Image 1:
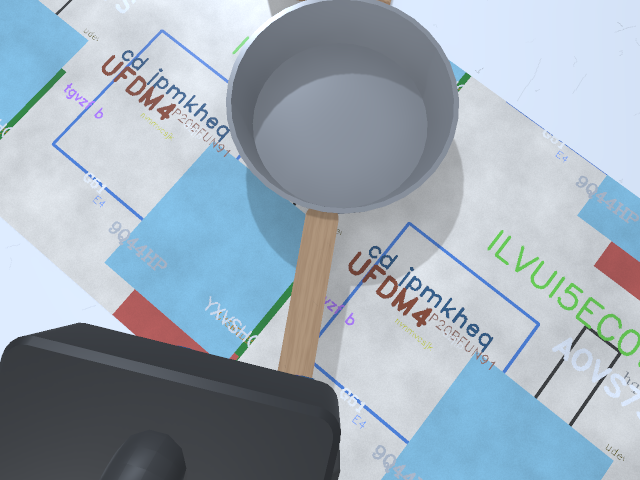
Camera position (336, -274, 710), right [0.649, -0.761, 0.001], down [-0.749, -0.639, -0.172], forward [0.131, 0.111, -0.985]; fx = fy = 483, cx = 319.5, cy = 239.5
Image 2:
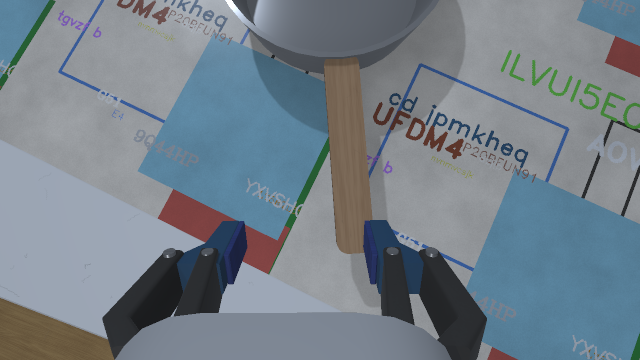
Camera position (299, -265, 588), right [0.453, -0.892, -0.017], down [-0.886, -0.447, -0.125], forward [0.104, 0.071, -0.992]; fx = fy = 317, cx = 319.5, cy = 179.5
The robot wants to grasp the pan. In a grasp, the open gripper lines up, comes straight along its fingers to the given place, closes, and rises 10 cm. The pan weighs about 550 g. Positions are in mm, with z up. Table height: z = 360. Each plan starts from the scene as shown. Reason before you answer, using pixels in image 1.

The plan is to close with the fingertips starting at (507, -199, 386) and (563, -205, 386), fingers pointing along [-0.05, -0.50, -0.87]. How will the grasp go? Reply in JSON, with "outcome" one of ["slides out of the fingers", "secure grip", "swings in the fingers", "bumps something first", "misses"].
Open fingertips: (393, 74) and (448, 25)
Their height above the table: 26 mm
Way in: clear.
The fingers overlap it by 23 mm from their tips.
Width at the pads: 8 mm
Once gripped, the pads press on it about 10° from head-on.
Weight: about 550 g
Center of mass: (338, 128)
That's more twist than the pads can resist.
Answer: {"outcome": "swings in the fingers"}

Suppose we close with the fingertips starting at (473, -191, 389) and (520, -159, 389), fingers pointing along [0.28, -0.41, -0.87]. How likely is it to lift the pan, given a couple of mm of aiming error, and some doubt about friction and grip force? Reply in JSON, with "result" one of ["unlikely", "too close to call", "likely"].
Open fingertips: (356, 99) and (364, 26)
Their height above the table: 29 mm
Way in: a finger hits the pan at (344, 1).
Answer: {"result": "unlikely"}
